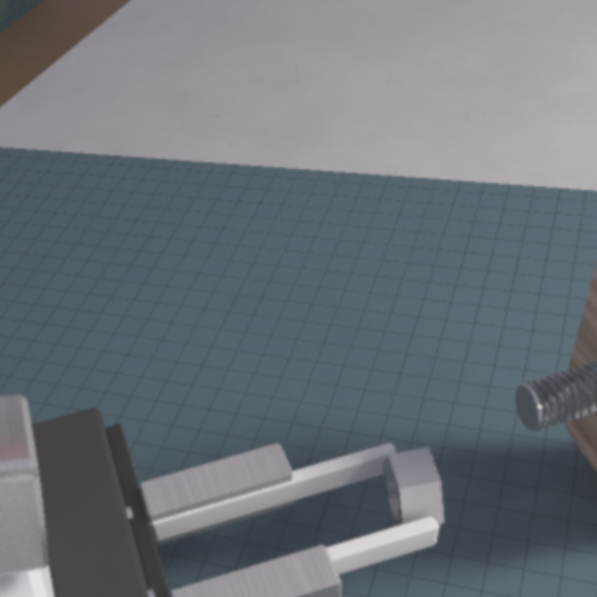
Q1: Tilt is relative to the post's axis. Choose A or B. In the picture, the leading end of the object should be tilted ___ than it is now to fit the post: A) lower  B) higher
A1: B
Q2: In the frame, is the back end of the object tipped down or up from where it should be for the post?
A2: up
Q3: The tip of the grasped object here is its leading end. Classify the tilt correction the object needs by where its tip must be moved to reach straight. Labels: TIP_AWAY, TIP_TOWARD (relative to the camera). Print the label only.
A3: TIP_AWAY
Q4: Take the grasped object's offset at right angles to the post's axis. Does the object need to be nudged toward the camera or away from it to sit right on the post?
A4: Toward it
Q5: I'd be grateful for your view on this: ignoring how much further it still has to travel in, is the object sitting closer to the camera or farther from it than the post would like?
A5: farther
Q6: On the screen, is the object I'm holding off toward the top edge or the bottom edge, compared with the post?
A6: bottom
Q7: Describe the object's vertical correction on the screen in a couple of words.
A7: Move it up
